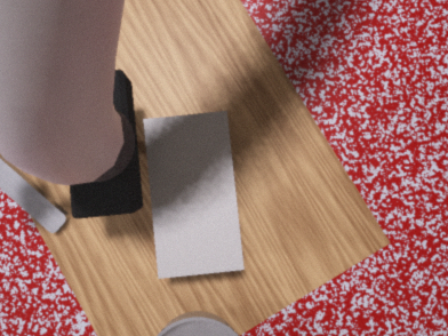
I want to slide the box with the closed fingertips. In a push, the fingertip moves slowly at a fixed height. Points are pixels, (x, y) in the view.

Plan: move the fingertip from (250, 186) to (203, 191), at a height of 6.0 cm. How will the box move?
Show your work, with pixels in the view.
In the view, it goes mostly left.
The center of mass is at (193, 191).
The push's line passes through the center of mass.
Pushing left, through the center of mass, slides it with almost no turn.
Answer: It slides along with almost no turn.
